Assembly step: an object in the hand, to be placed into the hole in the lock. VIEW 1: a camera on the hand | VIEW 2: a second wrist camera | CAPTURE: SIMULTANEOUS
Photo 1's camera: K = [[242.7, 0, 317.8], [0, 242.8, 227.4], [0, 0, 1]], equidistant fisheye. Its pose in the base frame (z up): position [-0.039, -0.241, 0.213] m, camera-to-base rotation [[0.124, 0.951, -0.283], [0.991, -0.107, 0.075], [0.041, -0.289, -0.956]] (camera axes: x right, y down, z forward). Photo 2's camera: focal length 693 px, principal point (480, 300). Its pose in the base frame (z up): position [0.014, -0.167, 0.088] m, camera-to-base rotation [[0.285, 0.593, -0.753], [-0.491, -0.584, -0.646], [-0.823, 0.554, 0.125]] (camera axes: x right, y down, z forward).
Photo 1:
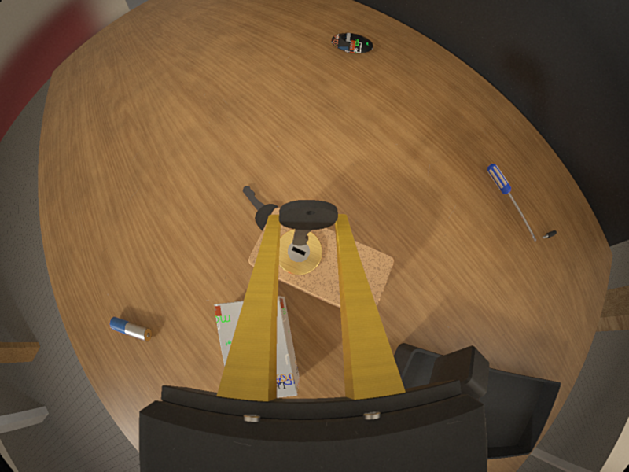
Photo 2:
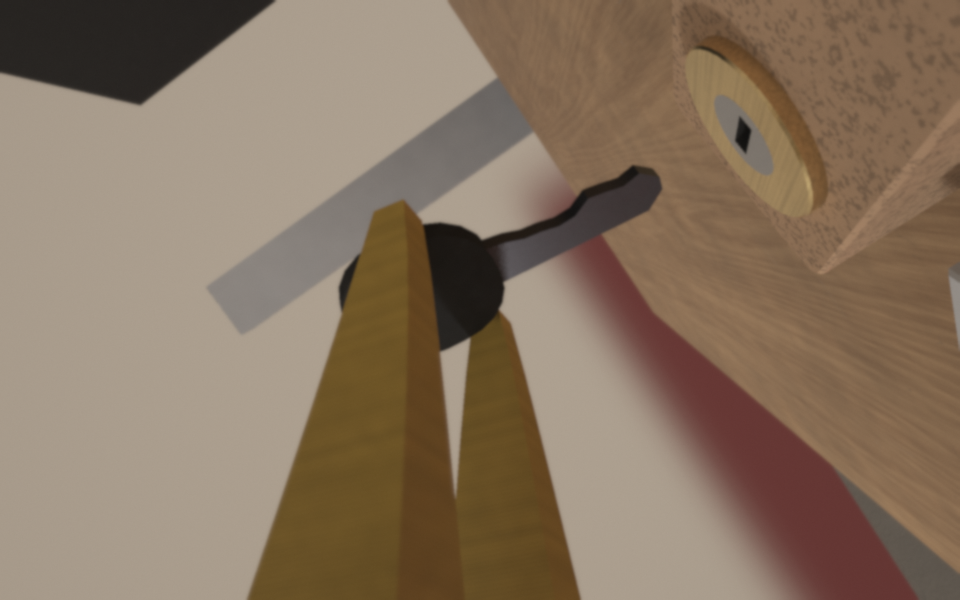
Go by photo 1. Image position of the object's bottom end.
(299, 243)
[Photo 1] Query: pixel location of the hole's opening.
(298, 251)
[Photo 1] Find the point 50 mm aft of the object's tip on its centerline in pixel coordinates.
(310, 209)
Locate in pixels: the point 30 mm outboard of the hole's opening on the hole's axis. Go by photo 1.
(296, 240)
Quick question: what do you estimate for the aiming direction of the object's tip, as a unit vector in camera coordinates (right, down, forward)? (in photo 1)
[-0.16, 0.35, 0.92]
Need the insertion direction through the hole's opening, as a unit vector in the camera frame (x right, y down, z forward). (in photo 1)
[-0.04, 0.29, 0.96]
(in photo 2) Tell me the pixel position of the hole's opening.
(743, 135)
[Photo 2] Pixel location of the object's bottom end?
(657, 178)
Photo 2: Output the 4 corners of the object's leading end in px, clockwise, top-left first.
(652, 168), (659, 177), (662, 188), (655, 180)
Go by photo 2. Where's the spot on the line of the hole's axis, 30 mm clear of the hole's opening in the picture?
(582, 242)
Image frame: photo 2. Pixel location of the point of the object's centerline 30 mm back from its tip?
(490, 261)
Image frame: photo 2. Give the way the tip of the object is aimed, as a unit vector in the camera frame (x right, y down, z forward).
[0.89, -0.44, -0.08]
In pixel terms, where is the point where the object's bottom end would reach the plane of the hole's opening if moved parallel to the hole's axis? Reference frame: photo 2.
(735, 126)
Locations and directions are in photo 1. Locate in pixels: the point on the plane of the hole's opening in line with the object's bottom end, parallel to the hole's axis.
(300, 248)
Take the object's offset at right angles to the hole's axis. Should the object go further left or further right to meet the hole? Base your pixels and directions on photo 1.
left
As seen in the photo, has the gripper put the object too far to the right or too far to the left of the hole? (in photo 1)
It has put it too far to the right.
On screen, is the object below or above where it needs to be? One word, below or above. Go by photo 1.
above
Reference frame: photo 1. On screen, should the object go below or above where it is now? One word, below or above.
below
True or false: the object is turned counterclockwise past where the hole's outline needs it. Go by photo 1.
True
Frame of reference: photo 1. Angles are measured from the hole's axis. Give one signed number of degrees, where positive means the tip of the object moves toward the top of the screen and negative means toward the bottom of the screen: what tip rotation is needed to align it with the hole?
4
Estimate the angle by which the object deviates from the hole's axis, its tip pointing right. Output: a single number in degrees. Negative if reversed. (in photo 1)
-7
